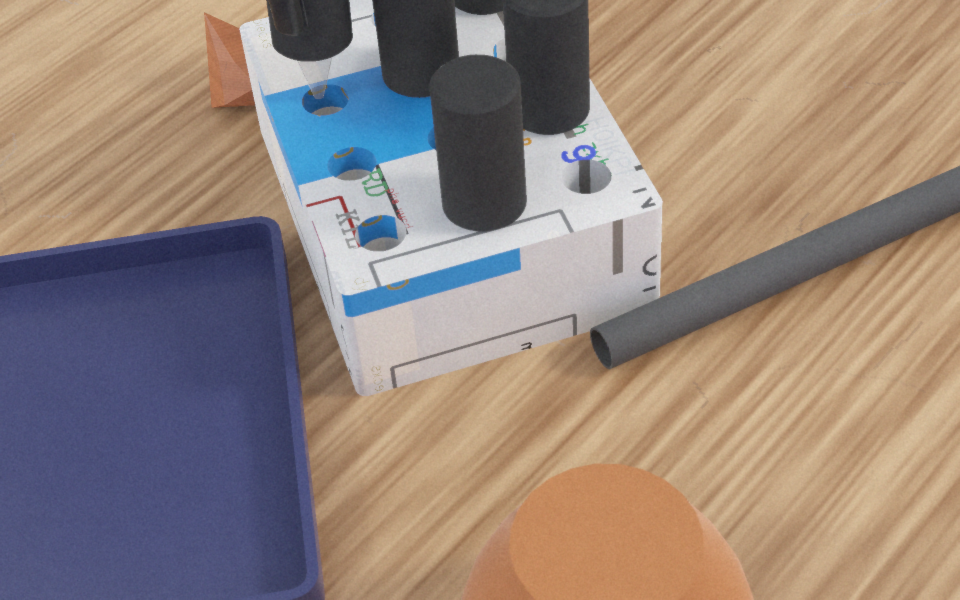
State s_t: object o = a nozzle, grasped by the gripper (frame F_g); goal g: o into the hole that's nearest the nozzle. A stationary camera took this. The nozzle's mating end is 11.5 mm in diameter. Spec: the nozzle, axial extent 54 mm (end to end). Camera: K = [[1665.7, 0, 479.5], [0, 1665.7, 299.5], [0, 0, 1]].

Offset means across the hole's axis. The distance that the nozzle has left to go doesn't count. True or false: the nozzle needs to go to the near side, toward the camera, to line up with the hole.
True
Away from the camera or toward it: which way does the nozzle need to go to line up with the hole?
toward
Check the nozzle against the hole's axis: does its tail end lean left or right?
Right
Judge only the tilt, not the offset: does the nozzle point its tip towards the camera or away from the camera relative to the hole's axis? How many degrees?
7 deg towards
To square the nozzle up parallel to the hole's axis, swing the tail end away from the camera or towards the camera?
Towards
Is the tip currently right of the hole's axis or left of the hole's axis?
Left
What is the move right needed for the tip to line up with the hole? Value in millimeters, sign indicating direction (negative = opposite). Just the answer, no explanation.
+1
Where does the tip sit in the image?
(319, 96)
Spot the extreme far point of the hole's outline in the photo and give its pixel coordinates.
(322, 84)
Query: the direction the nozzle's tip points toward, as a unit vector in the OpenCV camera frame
[0.03, 0.76, 0.65]
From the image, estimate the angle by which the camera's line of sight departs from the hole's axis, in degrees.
50
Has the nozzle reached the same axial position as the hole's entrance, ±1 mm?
Yes
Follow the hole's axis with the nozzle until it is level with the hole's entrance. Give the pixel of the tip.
(319, 97)
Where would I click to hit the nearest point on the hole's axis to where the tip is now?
(325, 98)
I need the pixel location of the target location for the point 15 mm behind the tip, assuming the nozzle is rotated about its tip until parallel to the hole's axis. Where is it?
(311, 50)
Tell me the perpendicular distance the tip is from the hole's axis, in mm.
2
